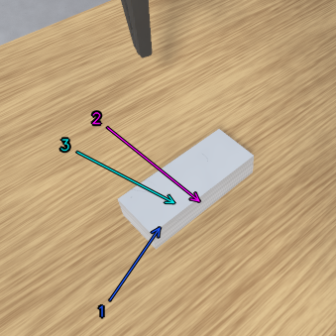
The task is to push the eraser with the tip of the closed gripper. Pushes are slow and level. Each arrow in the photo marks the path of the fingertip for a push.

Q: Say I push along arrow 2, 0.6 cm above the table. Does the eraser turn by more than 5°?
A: Yes.
